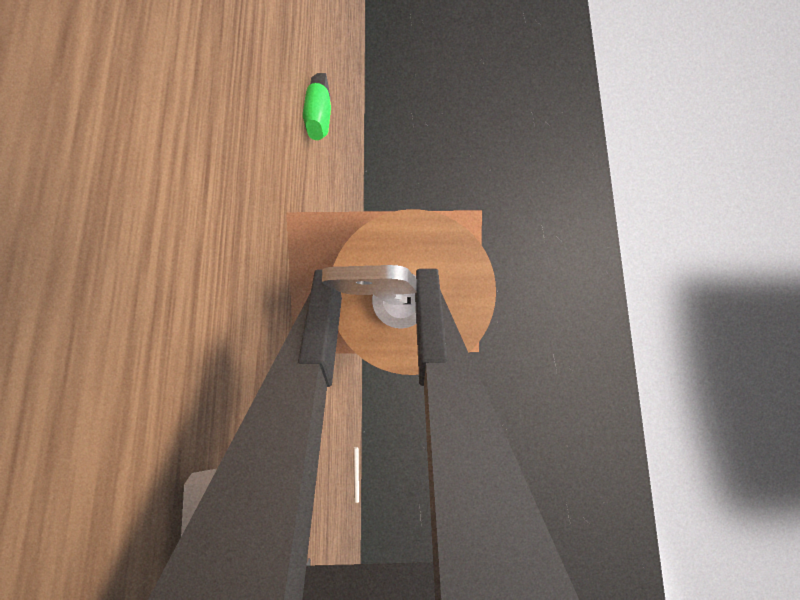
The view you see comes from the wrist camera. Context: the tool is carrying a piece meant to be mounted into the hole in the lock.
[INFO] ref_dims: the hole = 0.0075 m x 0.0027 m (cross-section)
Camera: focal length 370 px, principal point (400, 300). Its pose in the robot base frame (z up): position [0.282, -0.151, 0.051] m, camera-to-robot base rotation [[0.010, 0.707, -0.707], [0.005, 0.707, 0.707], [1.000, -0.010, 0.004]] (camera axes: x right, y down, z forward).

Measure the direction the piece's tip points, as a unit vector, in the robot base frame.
[-0.58, 0.79, 0.20]
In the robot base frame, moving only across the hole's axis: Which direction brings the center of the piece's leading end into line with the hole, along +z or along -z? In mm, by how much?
+z, 0.3 mm
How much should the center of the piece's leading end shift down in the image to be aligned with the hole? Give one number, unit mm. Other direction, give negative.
-0.1
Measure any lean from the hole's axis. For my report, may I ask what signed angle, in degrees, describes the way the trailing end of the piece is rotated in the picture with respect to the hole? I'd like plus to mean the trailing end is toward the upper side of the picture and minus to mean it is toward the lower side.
+17°
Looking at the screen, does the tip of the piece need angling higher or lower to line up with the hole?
Higher
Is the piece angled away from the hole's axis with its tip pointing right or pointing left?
Right
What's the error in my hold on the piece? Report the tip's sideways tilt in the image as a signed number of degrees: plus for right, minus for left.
12°
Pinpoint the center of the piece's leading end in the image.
(400, 302)
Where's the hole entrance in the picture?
(400, 300)
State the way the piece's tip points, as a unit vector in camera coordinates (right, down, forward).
[0.20, 0.15, 0.97]
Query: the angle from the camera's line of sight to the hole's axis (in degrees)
9°
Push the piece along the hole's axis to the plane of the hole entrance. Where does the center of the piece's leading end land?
(400, 301)
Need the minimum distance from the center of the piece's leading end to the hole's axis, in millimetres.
0.3 mm
